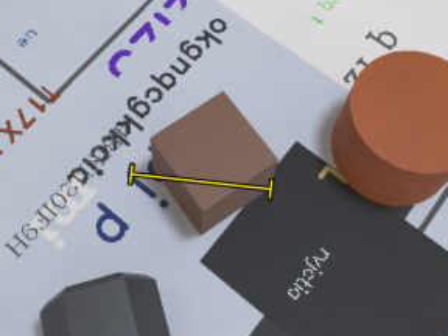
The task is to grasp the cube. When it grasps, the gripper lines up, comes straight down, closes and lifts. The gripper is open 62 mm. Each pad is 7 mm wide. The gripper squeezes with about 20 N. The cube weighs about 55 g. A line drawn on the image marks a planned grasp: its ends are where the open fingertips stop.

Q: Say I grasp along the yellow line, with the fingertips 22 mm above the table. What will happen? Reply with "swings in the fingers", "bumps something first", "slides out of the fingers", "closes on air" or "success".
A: slides out of the fingers
